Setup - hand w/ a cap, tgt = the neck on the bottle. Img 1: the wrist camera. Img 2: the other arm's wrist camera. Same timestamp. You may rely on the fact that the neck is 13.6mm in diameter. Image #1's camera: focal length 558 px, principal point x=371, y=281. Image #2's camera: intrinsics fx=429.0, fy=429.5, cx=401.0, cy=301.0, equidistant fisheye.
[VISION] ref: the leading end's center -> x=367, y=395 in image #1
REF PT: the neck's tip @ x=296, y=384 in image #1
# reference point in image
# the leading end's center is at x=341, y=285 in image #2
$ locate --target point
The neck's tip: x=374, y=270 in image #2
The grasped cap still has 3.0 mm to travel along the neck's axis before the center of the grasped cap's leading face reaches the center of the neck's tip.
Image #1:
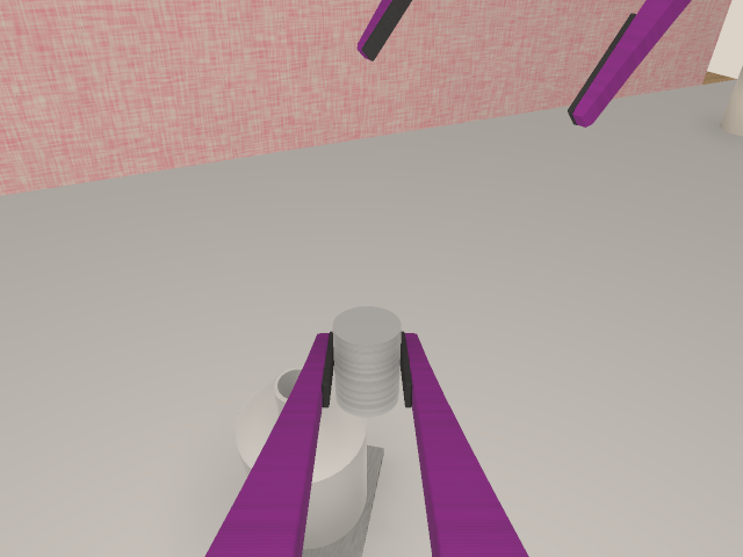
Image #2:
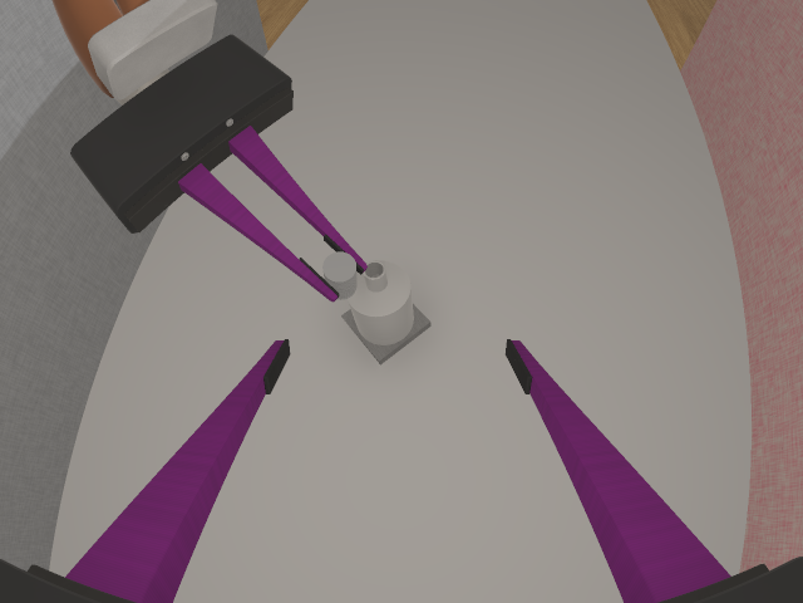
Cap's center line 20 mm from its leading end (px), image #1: x=367, y=337
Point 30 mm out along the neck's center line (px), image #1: x=286, y=311
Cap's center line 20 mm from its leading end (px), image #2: x=339, y=270
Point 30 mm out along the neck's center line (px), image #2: x=367, y=239
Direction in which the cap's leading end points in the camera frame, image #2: [-0.09, 0.38, 0.92]
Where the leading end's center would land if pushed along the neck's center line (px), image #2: x=342, y=288
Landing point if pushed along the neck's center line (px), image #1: x=367, y=401

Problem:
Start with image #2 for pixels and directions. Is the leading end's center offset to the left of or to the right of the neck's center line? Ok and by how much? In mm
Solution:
Left, 21 mm

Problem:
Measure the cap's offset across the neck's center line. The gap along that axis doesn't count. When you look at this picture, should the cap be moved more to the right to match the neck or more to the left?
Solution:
right

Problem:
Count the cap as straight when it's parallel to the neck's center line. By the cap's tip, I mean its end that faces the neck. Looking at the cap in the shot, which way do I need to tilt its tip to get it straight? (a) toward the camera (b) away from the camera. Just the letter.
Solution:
a

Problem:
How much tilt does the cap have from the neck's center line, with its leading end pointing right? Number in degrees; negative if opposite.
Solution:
-6

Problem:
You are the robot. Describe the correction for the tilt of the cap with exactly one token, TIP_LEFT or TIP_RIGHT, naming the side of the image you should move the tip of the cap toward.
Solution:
TIP_RIGHT

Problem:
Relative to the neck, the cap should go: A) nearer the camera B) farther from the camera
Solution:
B

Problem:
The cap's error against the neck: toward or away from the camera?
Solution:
Toward

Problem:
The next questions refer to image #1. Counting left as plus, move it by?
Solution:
20 mm

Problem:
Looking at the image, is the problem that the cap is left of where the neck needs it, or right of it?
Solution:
It's right of it.
